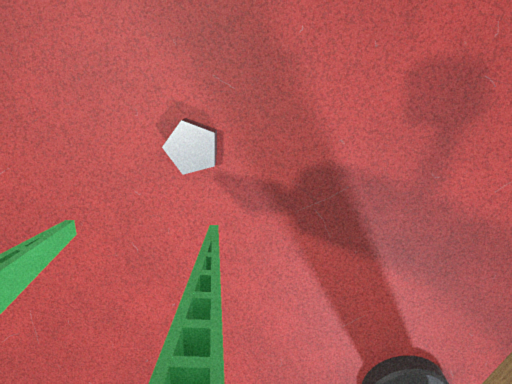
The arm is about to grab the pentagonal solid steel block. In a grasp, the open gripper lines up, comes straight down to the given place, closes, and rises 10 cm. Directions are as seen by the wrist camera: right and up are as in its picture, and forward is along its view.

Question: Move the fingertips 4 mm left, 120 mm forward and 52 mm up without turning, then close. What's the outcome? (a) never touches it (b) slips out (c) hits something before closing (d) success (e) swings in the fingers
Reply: d
